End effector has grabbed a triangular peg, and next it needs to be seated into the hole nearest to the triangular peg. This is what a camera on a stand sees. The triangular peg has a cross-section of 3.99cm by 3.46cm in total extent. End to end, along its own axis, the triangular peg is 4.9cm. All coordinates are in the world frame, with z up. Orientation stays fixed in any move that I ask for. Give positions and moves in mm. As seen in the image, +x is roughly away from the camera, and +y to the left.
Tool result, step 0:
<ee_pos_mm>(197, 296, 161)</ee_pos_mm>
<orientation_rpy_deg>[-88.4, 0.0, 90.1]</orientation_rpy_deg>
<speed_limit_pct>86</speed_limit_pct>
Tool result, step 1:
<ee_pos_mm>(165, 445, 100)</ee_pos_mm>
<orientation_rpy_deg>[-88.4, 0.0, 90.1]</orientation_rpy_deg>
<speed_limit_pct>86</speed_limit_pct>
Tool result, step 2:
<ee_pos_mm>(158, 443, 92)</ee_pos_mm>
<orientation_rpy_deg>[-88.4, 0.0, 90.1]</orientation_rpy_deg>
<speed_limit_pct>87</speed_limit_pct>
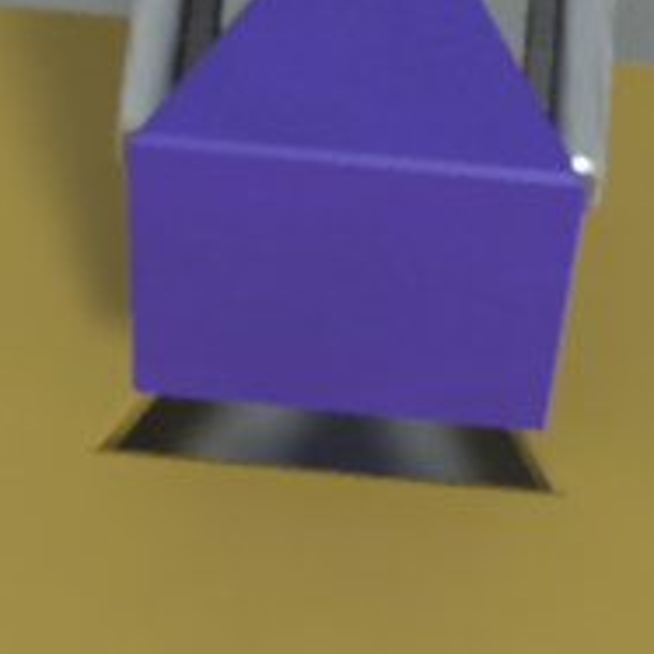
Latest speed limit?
87%
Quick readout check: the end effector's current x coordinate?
158
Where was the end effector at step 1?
(165, 445, 100)
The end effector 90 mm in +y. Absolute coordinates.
(158, 533, 92)
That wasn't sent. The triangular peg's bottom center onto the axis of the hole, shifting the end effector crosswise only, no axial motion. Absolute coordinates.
(158, 444, 92)
